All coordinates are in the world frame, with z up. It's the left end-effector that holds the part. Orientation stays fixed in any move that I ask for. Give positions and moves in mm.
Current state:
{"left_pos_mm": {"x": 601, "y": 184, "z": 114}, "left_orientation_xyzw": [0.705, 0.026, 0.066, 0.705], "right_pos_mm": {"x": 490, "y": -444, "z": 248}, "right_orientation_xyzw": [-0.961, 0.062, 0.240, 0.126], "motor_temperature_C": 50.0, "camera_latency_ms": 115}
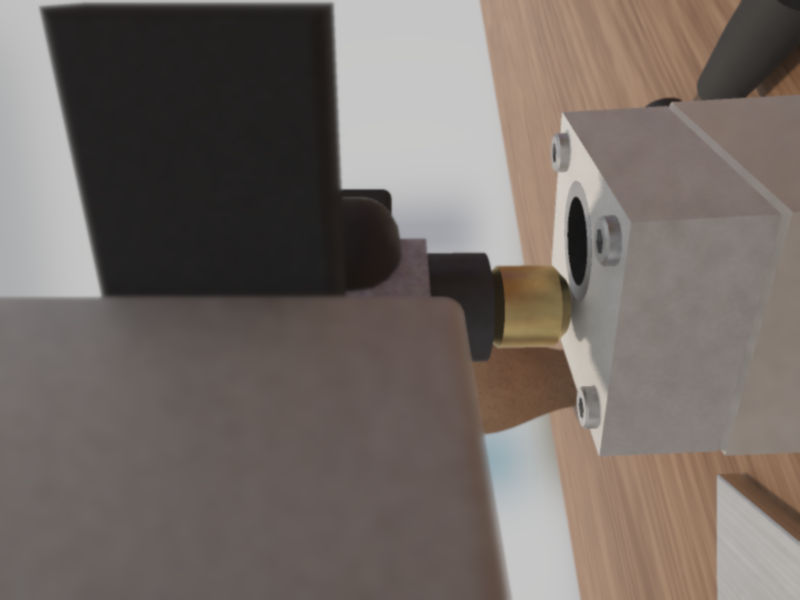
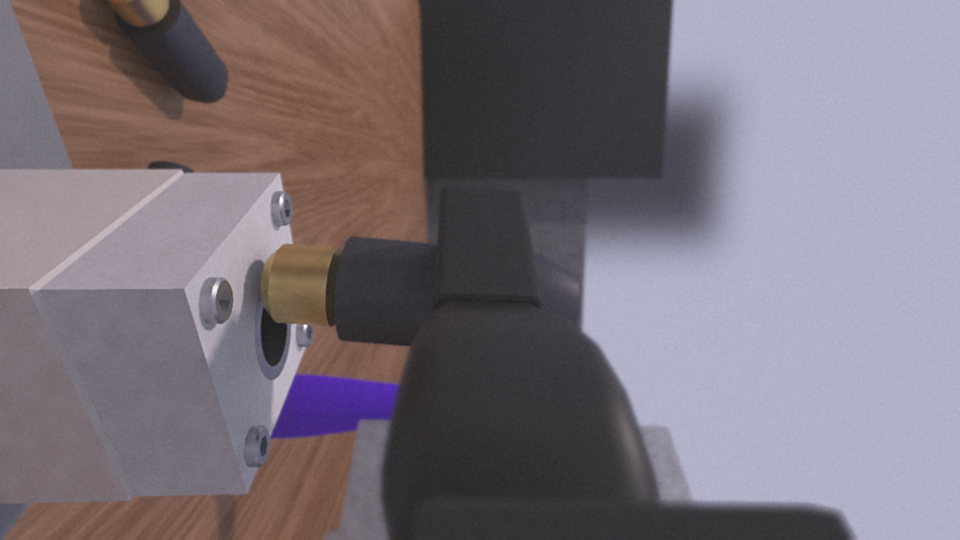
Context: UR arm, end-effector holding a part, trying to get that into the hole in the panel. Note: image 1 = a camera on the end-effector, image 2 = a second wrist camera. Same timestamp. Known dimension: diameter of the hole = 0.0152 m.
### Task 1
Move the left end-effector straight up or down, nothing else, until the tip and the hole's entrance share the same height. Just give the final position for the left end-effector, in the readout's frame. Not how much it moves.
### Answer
{"x": 601, "y": 184, "z": 112}
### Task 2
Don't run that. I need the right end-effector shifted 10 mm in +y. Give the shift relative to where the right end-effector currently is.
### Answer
{"x": 0, "y": 10, "z": 0}
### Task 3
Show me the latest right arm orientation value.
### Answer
[-0.961, 0.062, 0.240, 0.126]
